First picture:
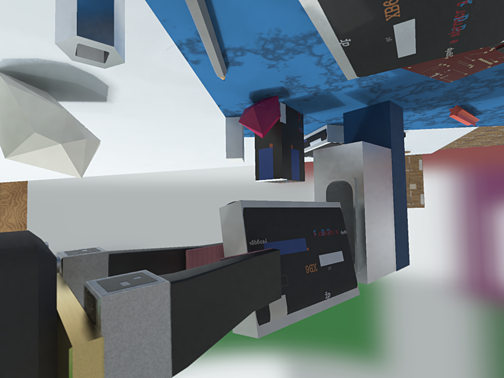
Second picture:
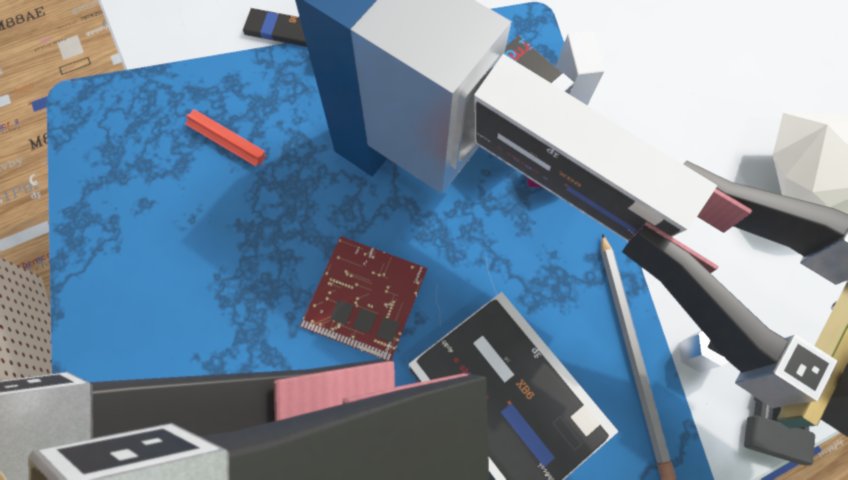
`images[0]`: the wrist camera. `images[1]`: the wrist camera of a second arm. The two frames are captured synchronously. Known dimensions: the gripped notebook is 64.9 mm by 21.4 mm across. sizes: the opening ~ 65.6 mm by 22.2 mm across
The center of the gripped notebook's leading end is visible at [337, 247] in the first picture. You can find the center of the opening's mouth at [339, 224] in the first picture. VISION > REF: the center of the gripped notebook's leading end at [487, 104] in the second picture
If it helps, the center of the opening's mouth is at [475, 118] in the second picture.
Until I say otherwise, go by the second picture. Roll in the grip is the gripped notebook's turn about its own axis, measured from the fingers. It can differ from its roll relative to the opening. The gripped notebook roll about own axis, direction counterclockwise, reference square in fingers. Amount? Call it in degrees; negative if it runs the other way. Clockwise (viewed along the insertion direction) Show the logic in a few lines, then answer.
Across its leading end, its midline runs from [474, 122] to [500, 86]
Square in the fingers, that would run from [475, 120] to [499, 88]
So it's rolled about 12° counterclockwise
Answer: 12

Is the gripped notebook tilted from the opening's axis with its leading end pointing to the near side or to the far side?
near side

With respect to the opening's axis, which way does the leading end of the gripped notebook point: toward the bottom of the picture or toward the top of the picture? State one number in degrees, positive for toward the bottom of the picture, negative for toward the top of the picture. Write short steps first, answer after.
Leading end at [487, 104]
50 mm back along its center line: [586, 166]
If it were straight, that would be at [586, 165]
The difference has a component of 0.7 px toward the bottom of the picture
At about 2.45 px/mm, that's 0.7 / 2.45 = 0.3 mm
Its rear end leans asin(0.3 / 50) = 0° that way
Answer: 0

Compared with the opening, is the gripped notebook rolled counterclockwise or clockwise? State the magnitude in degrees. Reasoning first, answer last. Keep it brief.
Across its leading end, its midline runs from [474, 122] to [500, 86]
Matched to the opening, that would run from [475, 120] to [499, 88]
So it's rolled about 12° counterclockwise
Answer: 12° counterclockwise

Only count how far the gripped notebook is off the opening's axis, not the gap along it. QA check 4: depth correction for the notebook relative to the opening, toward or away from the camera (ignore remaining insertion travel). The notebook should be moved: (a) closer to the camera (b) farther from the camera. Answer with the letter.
b

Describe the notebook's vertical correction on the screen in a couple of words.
Move it down

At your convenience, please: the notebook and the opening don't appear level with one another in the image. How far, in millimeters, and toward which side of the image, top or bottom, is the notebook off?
Toward the top, 7.8 mm
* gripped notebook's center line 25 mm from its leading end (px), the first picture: [316, 251]
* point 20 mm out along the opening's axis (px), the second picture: [512, 141]
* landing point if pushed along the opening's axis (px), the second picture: [479, 99]
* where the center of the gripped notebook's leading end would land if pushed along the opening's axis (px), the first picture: [340, 246]
